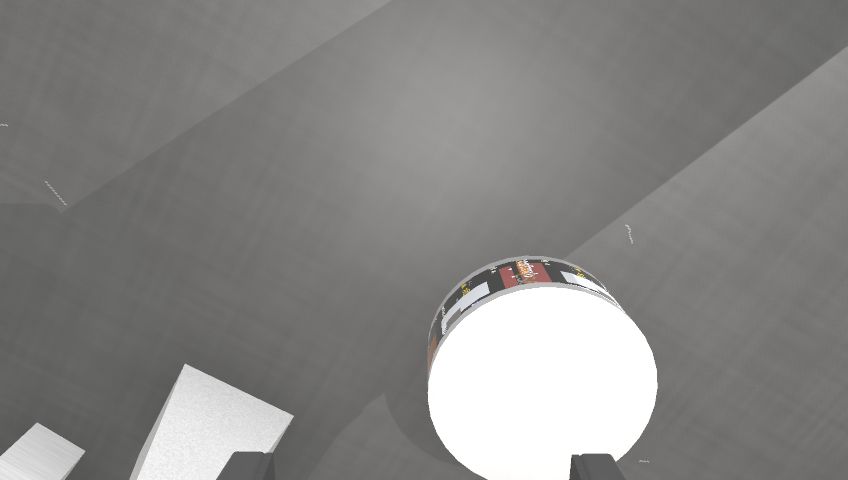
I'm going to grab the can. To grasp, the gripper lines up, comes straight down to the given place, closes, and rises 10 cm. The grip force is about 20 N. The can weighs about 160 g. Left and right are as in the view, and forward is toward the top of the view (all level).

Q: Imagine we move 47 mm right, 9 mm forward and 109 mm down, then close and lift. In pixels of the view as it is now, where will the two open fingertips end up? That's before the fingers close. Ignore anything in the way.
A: [463, 265] and [625, 266]

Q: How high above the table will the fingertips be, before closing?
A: 10 mm

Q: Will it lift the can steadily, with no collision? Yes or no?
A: No
